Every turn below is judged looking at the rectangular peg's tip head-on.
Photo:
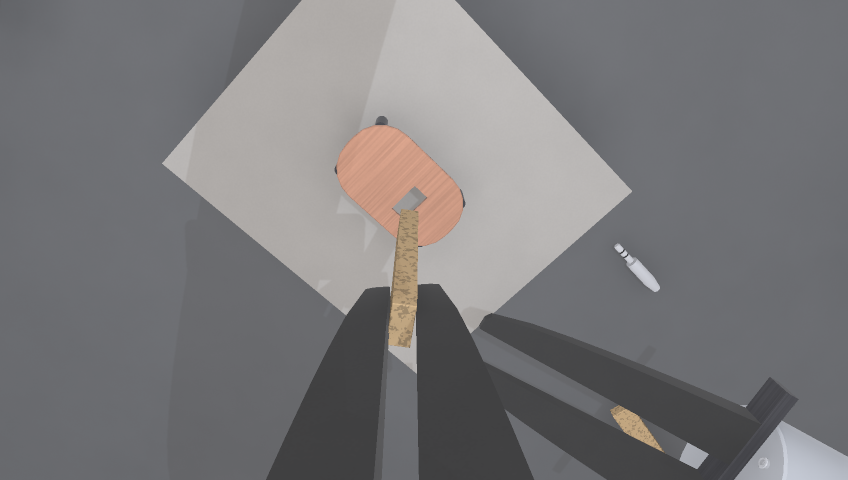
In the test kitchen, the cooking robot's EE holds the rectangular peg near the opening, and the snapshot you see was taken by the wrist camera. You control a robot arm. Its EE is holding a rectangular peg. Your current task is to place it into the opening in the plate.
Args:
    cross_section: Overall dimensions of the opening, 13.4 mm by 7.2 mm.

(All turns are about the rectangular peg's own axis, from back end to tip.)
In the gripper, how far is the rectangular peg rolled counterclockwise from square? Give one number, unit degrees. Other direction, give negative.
12
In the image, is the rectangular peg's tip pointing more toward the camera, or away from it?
Away
